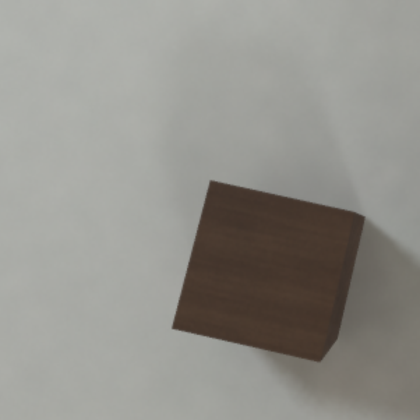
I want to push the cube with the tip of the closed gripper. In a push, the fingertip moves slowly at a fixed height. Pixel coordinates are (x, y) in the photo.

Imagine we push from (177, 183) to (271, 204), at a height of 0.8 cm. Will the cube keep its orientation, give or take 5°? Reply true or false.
false
